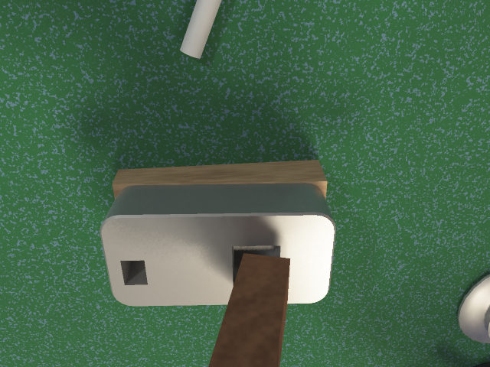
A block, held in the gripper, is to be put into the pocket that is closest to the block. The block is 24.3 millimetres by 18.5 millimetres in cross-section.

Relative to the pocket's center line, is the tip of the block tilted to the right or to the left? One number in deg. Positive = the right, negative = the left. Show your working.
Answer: Tip at [266, 279]
30 mm back along its center line: [254, 335]
If it were straight, that would be at [271, 337]
The difference has a component of 16.8 px to the left
At about 2.93 px/mm, that's 16.8 / 2.93 = 5.7 mm
Its tail end leans asin(5.7 / 30) = 11° that way, so its tip points to the right
So: +11
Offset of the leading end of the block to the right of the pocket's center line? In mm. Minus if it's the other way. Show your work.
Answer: Tip at [266, 279], pocket at [256, 271]
Gap along the axis ≈ 5.7 mm
Pushed straight in, it lands at [265, 270]
Its miss has a component of 9.2 px to the right
Scale that way ≈ 2.4 px/mm
Offset = 9.2 / 2.4 = 3.8 mm
So: +3.8
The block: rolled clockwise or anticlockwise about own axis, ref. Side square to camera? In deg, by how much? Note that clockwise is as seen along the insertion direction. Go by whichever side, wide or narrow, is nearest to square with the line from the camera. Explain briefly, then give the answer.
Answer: Across its tip, its midline runs from [244, 276] to [287, 282]
Square to the camera, that would run from [244, 274] to [287, 284]
So it's rolled about 8° anticlockwise
So: anticlockwise, 8 deg
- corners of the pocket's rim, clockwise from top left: [231, 246], [280, 245], [278, 294], [233, 295]
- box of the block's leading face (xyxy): [244, 253, 289, 304]
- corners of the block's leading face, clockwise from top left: [244, 253], [289, 258], [286, 304], [244, 298]
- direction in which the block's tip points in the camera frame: [0.18, -0.44, 0.88]
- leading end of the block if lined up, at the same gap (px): [256, 280]
